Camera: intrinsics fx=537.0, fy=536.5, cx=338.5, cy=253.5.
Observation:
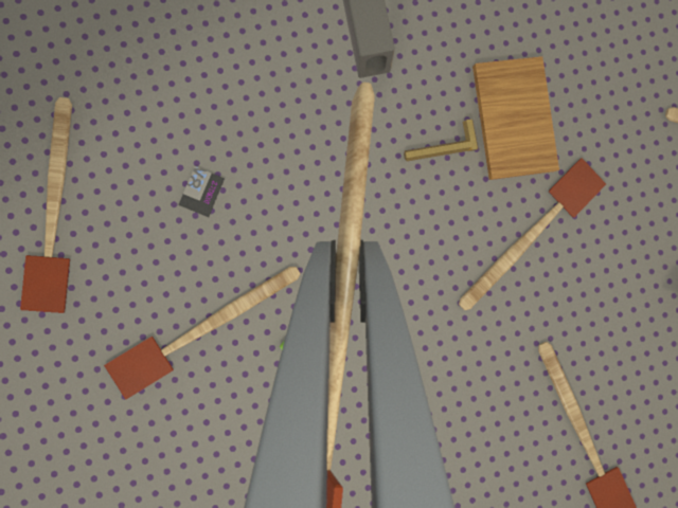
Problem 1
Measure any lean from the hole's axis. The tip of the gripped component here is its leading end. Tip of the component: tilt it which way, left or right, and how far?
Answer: 16.7° to the left

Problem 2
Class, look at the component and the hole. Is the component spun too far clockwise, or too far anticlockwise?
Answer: clockwise

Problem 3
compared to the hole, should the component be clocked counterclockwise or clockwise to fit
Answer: counterclockwise

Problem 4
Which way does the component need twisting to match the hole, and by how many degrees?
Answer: Counterclockwise, 16.6°

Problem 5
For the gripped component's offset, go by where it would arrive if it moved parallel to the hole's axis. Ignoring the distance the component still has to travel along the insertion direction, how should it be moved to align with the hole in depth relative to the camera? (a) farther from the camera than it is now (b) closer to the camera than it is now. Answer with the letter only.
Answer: b

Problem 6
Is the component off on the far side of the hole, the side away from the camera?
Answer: Yes

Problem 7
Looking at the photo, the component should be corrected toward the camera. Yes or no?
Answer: Yes

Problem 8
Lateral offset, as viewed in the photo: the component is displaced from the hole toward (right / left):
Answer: Left

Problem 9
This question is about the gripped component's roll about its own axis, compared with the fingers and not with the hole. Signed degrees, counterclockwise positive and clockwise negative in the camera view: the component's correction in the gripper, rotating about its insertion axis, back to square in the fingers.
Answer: 16.5°

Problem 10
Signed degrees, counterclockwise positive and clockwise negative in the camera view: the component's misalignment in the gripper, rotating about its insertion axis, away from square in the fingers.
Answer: -16.5°

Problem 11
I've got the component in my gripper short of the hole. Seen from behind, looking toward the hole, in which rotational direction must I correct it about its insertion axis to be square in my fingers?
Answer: Counter-clockwise
